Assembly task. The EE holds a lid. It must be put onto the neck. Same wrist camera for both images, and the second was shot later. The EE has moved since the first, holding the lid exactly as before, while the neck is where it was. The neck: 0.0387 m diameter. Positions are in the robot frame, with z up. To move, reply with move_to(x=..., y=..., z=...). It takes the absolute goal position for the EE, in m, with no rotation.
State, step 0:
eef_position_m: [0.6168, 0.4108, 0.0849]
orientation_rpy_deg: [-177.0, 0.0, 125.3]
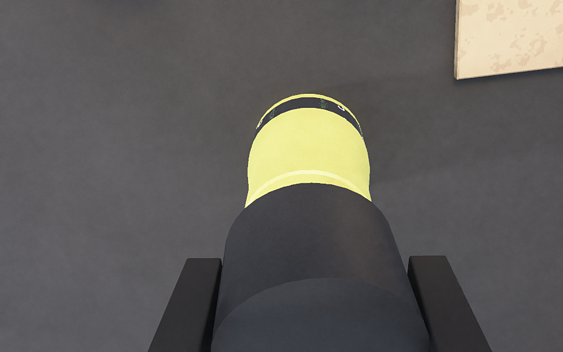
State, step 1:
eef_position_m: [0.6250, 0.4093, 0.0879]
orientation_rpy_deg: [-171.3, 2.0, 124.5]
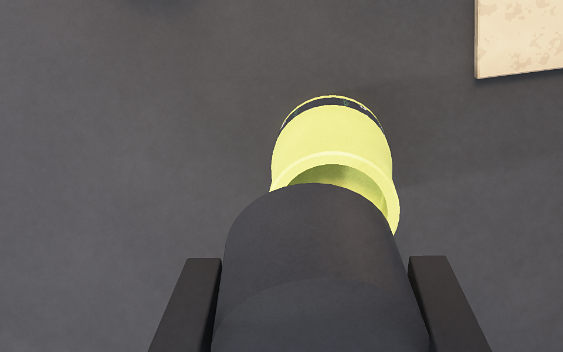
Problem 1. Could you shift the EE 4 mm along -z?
move_to(x=0.6250, y=0.4093, z=0.0839)
